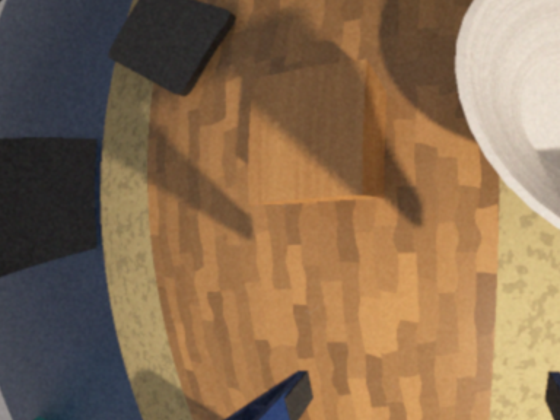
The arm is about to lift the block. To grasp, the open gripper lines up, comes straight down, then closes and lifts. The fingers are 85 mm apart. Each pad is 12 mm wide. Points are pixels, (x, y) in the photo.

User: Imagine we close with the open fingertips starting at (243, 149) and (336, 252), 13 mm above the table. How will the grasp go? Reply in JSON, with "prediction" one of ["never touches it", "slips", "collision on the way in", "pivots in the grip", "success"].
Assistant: {"prediction": "slips"}
